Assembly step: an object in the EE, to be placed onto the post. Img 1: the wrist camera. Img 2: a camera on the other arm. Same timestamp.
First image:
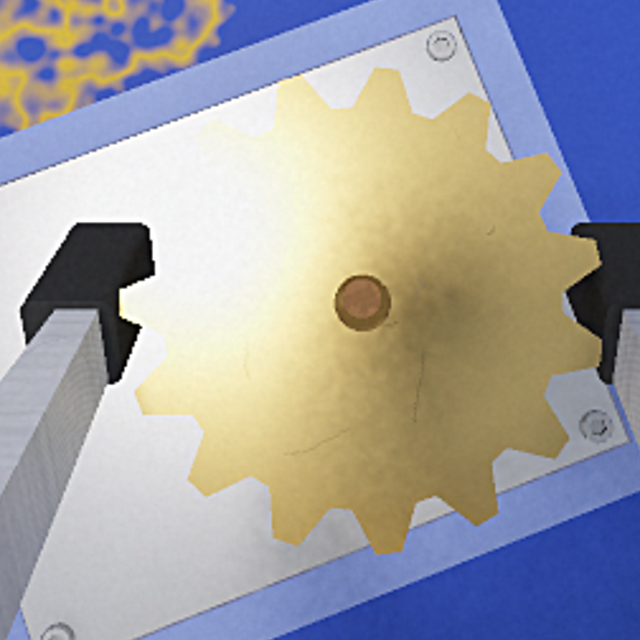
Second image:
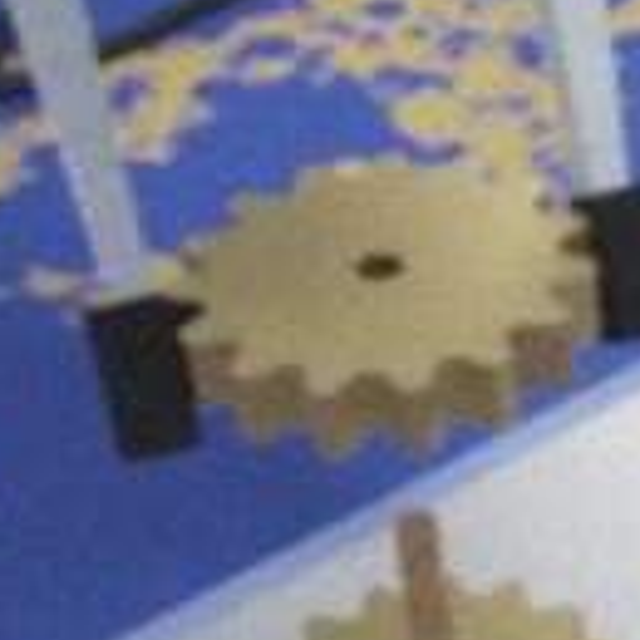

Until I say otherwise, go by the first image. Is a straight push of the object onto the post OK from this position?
Yes. It's lined up and straight, so guide it straight on.
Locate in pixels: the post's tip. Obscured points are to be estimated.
(361, 298)
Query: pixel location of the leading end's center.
(362, 301)
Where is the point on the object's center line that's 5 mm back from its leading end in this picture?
(362, 302)
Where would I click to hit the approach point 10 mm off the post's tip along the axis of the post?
(362, 299)
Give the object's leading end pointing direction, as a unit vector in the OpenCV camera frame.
[0.00, 0.12, 0.99]
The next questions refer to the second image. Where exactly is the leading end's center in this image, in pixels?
(389, 331)
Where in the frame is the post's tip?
(415, 522)
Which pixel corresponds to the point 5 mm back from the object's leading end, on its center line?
(384, 296)
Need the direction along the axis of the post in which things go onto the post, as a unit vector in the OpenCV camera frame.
[0.06, 0.74, 0.66]
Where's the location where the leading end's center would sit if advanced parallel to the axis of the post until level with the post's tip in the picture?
(415, 522)
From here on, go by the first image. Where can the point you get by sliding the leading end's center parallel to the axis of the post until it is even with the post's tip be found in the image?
(361, 298)
